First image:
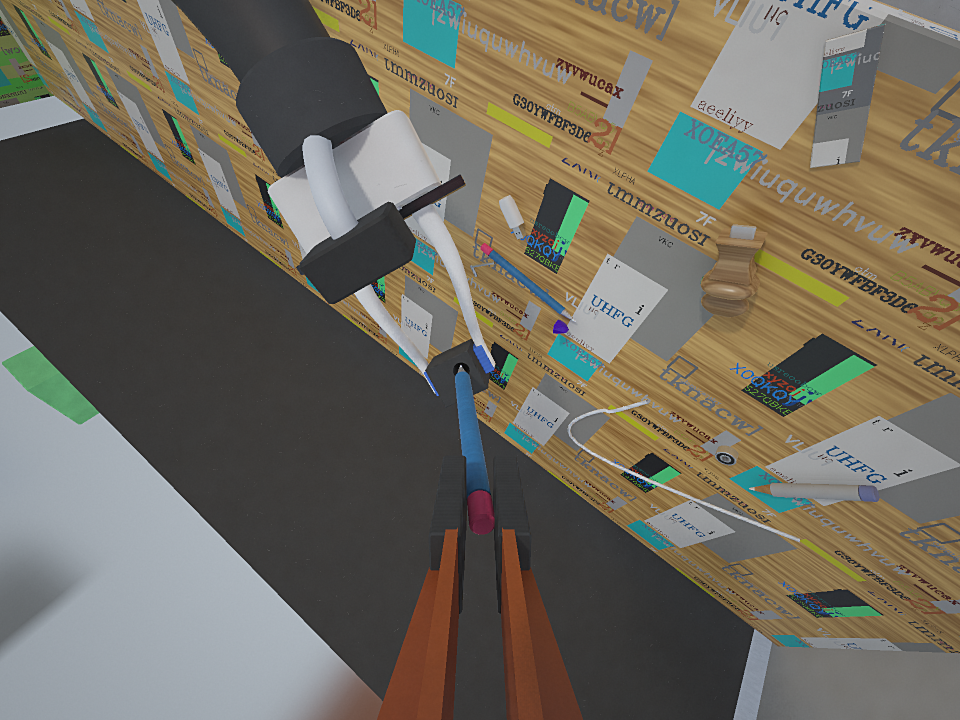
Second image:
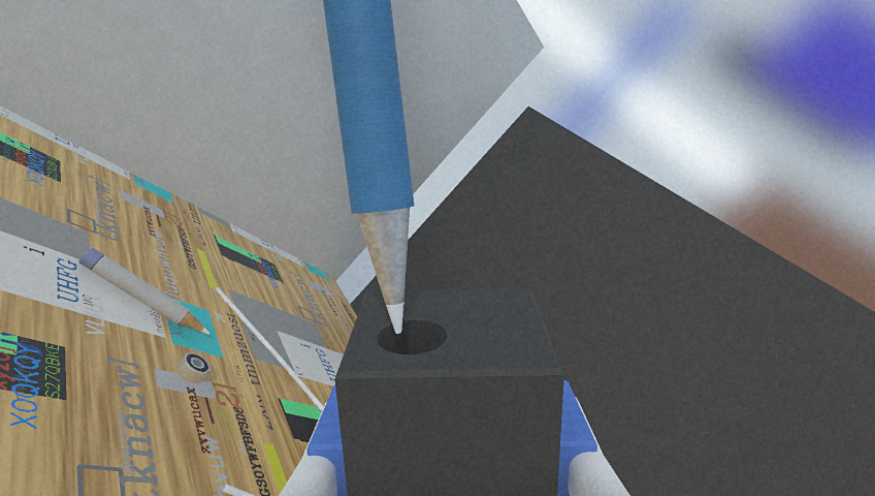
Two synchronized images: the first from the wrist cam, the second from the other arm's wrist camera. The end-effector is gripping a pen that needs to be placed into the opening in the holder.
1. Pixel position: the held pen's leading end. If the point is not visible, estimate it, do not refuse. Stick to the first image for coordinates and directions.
(460, 366)
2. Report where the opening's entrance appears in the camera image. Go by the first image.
(461, 370)
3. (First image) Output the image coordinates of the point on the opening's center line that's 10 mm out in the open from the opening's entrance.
(459, 375)
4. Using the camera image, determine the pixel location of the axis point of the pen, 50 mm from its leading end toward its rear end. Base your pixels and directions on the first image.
(466, 406)
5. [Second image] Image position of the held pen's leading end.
(398, 332)
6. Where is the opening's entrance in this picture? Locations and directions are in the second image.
(412, 336)
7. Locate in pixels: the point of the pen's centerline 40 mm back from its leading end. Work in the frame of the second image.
(361, 39)
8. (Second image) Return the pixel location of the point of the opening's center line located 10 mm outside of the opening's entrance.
(408, 274)
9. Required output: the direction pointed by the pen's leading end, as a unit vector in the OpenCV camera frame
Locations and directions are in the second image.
[0.11, 0.98, 0.15]
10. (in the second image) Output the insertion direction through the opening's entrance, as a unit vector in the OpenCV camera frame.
[0.03, 0.95, 0.32]
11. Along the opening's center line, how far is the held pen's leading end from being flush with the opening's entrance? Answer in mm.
2.5 mm
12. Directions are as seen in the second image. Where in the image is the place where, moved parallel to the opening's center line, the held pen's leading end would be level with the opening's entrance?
(399, 347)
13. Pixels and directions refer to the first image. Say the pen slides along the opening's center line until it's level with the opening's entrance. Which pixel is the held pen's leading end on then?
(461, 365)
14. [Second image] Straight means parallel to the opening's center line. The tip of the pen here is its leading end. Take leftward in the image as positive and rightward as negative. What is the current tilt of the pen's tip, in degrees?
-4°
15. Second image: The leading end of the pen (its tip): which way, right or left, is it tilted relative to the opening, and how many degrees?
Right, 4°
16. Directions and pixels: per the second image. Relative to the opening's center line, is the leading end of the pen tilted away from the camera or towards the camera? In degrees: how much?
towards, 11°
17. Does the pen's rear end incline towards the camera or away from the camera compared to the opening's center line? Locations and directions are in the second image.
away
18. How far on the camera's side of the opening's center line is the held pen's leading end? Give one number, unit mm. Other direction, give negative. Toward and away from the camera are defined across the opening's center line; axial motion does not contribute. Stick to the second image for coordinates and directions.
+3.2
